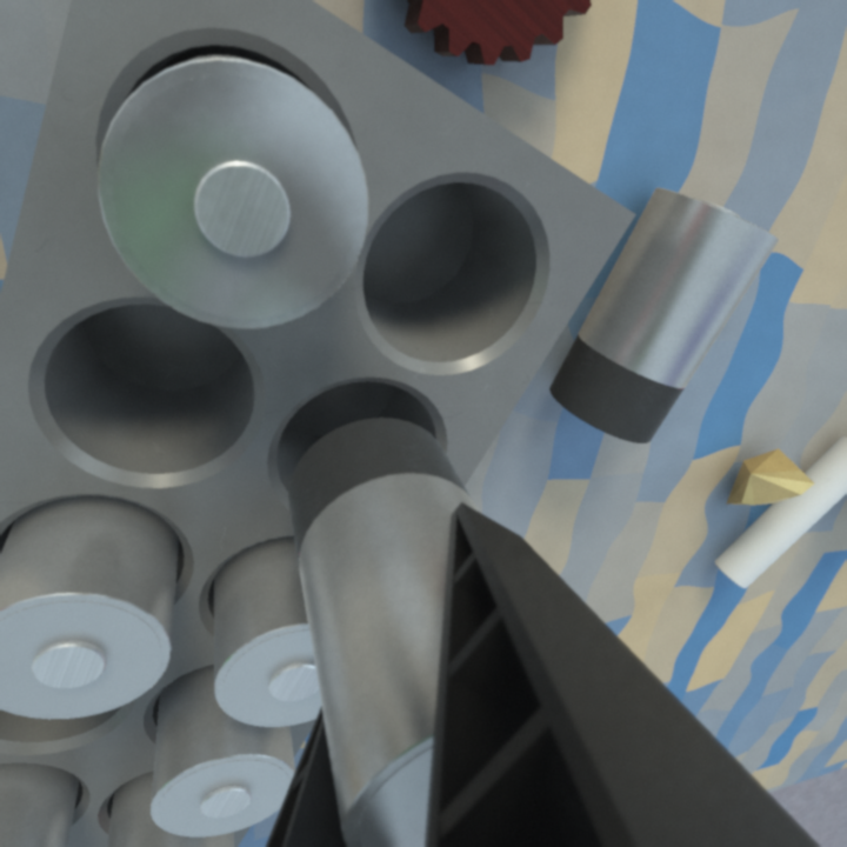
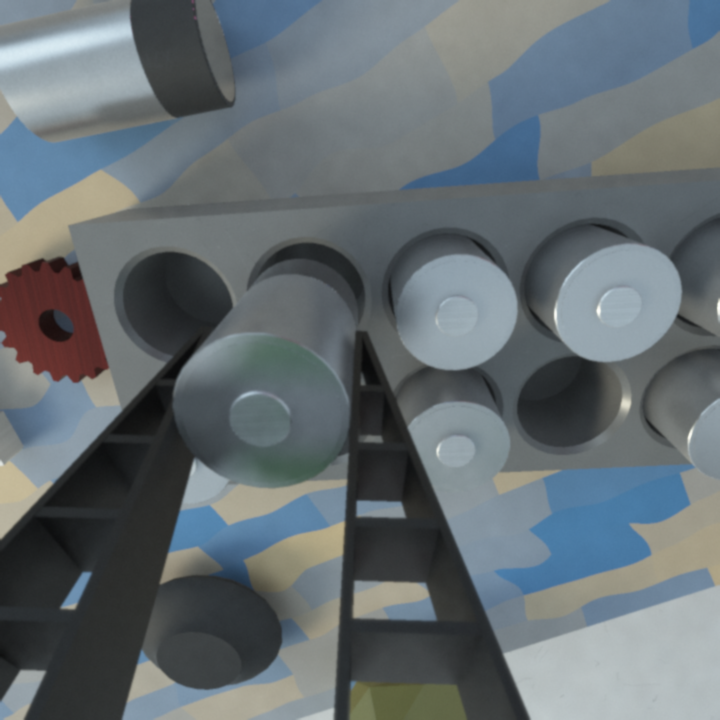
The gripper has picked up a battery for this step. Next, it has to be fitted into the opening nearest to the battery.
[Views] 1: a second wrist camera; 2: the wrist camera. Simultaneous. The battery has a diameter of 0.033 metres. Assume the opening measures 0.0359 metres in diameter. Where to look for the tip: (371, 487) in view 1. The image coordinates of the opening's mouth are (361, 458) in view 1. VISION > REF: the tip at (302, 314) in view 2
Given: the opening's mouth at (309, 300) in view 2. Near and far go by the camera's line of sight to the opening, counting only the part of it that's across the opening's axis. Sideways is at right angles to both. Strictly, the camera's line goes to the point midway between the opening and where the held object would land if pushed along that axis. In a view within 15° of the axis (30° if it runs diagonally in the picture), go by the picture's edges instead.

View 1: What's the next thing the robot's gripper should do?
It's lined up and straight, so guide it straight in.
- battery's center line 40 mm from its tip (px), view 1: (429, 649)
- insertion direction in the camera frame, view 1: [-0.29, -0.51, 0.81]
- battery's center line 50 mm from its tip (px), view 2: (272, 390)
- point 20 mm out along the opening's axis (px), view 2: (300, 321)
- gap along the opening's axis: 11.5 mm
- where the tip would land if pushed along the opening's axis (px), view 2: (307, 302)
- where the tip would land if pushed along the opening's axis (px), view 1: (359, 455)
